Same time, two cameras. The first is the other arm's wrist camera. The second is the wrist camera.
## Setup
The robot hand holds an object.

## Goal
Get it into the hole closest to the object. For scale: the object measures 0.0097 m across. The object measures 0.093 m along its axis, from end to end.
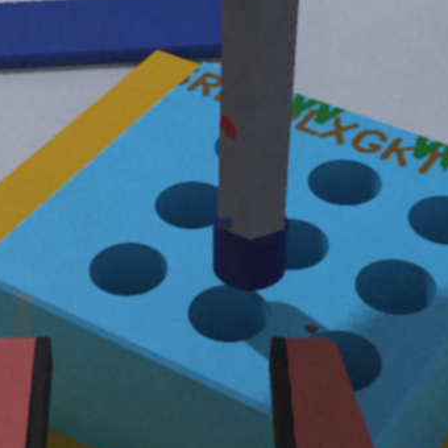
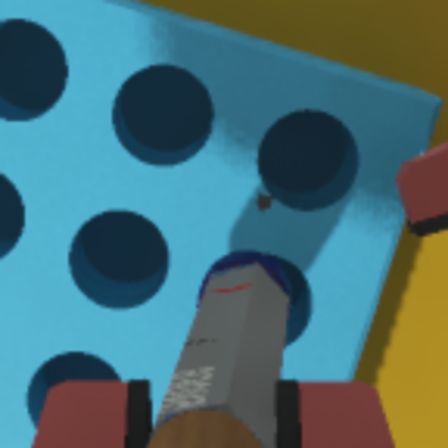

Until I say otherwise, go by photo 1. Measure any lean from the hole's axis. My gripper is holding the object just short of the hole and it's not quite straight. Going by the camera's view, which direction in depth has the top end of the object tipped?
Away from the camera
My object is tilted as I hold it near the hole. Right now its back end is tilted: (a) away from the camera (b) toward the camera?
a
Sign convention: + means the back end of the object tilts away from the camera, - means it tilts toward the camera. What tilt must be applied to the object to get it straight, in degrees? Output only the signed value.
-3
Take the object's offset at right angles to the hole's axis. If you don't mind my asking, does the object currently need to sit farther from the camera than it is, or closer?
closer
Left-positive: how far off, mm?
-2.6 mm
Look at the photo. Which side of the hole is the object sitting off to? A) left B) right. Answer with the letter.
B
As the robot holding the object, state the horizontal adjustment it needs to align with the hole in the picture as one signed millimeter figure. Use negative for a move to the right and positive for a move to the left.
+2.6 mm
